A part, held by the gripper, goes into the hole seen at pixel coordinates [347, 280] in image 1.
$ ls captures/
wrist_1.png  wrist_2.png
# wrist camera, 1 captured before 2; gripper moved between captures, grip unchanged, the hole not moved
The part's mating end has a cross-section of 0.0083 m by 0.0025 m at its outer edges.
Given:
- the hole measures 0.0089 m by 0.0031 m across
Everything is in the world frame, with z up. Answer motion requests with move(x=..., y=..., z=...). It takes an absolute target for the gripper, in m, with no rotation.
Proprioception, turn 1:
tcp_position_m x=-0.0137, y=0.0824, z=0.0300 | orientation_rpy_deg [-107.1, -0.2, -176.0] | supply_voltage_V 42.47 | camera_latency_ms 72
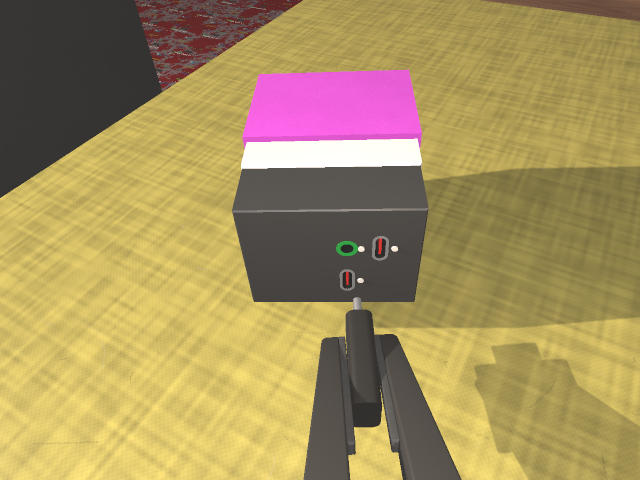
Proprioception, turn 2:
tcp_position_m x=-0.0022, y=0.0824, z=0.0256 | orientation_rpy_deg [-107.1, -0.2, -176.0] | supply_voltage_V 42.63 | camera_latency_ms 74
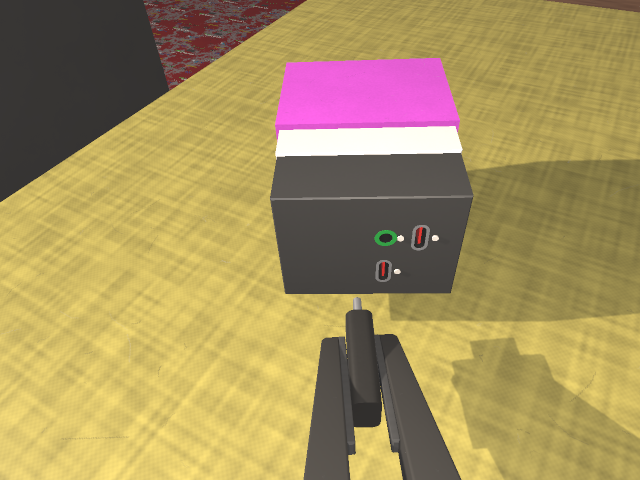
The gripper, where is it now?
x=-0.0022, y=0.0824, z=0.0256
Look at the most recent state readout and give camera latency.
74 ms
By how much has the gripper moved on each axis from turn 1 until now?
x=0.0115, y=0.0000, z=-0.0044
